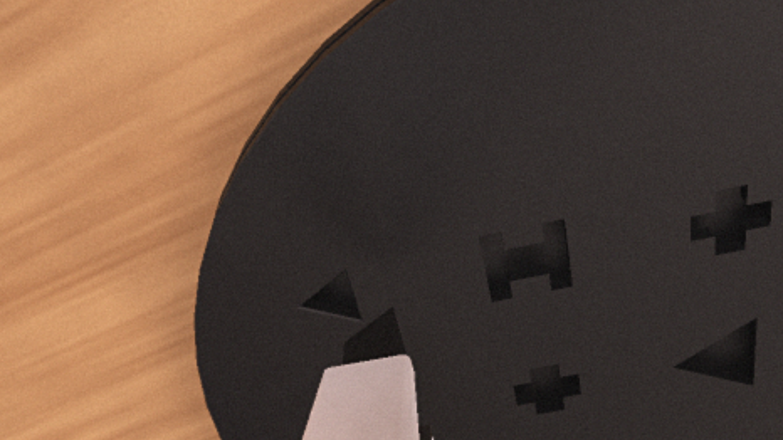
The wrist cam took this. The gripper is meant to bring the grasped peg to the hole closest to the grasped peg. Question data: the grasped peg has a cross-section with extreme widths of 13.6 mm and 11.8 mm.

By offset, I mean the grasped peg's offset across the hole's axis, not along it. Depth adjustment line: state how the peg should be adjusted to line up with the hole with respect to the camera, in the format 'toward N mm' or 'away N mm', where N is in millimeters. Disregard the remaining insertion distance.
away 7.2 mm
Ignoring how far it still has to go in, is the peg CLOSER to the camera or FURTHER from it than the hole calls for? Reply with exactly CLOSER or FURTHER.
CLOSER
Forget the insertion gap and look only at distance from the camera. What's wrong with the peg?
Too close to the camera.
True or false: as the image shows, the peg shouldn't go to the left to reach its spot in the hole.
False
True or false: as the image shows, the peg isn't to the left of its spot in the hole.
True
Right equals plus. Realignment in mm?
-10.0 mm
